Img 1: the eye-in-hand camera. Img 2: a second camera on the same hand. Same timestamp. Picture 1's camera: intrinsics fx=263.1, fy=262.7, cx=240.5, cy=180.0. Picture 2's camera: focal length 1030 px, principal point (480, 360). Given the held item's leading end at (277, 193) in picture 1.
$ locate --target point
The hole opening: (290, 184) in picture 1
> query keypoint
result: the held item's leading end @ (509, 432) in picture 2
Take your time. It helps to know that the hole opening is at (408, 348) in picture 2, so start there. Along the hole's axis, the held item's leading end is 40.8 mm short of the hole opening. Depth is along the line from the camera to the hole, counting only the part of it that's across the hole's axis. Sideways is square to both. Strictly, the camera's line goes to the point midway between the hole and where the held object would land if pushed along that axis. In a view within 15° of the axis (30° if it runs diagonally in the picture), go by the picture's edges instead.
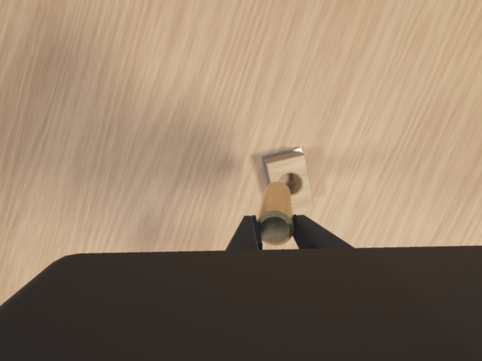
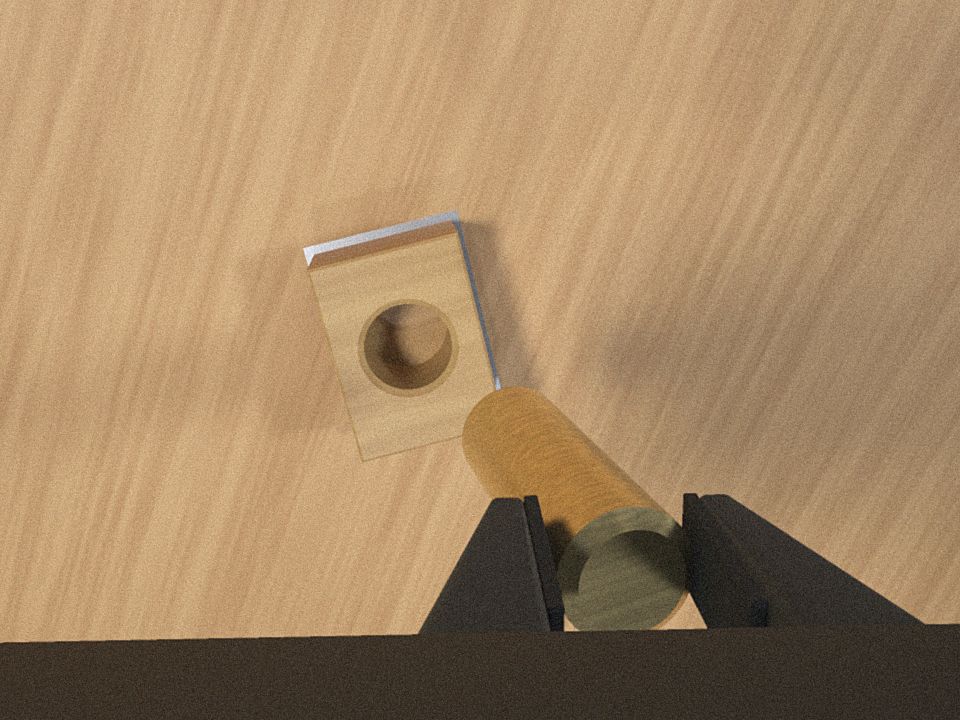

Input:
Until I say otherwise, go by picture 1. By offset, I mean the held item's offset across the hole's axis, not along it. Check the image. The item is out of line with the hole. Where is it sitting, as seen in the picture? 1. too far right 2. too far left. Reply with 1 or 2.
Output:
2
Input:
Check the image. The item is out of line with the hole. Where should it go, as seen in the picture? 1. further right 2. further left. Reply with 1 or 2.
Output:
1
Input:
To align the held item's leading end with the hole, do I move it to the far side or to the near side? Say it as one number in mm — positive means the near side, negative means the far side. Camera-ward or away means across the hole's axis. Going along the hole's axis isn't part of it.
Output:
-11.8
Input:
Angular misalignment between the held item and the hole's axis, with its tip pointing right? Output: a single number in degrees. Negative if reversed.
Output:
7
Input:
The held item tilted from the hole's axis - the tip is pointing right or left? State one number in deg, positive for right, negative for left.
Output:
7
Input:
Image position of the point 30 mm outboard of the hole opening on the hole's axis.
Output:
(297, 195)
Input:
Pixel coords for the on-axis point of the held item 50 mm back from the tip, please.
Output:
(275, 224)
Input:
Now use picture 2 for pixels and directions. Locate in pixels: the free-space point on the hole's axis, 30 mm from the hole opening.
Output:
(412, 388)
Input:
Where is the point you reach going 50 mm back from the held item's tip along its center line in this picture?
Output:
(614, 560)
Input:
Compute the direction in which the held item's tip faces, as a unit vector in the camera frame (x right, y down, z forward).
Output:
[-0.22, -0.24, 0.95]
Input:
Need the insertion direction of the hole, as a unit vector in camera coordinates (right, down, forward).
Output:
[-0.09, -0.24, 0.97]
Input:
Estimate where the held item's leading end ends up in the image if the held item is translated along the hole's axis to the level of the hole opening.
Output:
(486, 370)
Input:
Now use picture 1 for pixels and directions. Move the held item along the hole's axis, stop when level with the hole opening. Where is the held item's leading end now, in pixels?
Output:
(271, 178)
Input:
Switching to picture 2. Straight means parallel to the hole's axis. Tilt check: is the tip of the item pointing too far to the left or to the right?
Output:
left
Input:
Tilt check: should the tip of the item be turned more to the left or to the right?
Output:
right
